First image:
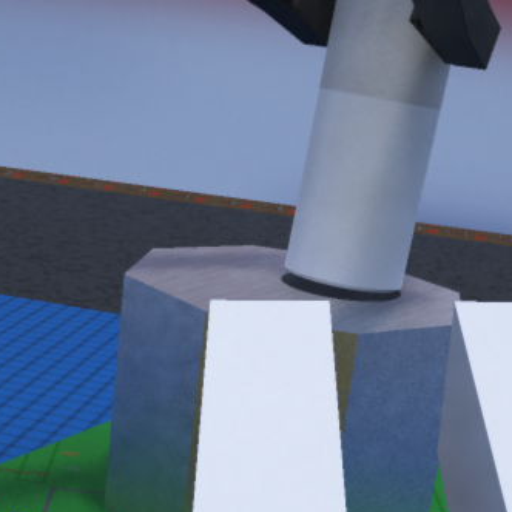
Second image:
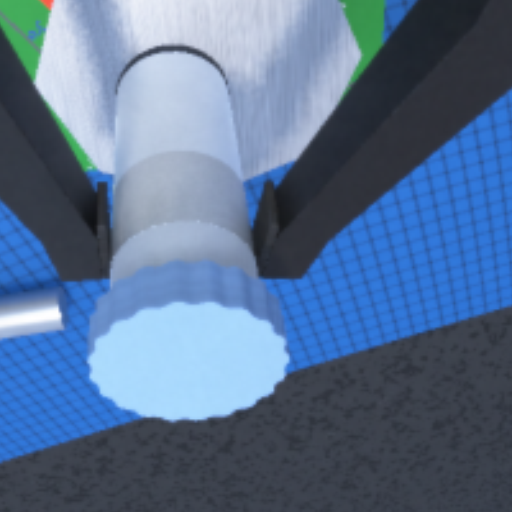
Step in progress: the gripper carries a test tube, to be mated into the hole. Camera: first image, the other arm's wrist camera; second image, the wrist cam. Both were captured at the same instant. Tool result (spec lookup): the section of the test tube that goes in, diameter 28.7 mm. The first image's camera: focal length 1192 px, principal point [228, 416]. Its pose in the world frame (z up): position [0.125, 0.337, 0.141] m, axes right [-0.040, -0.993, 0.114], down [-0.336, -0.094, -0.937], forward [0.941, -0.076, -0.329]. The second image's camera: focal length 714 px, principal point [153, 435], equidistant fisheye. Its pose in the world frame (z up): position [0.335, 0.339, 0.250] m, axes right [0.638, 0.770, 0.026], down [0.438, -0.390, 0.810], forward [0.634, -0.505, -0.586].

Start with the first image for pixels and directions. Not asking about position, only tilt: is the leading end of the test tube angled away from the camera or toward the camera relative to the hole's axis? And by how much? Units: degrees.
toward, 4°
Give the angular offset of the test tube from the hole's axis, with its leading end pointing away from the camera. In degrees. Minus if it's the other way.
-4
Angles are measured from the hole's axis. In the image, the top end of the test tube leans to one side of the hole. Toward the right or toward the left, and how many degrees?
Toward the right, 3°
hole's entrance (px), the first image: [340, 285]
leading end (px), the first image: [341, 280]
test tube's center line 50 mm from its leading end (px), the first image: [385, 69]
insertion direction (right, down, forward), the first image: [-0.11, 0.94, 0.33]
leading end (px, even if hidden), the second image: [172, 96]
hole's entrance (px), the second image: [172, 94]
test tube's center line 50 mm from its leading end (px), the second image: [180, 224]
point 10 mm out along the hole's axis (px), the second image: [174, 112]
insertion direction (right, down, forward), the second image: [-0.03, -0.81, 0.59]
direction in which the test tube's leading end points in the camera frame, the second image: [-0.02, -0.86, 0.51]
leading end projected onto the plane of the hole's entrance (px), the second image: [172, 94]
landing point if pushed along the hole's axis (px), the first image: [341, 285]
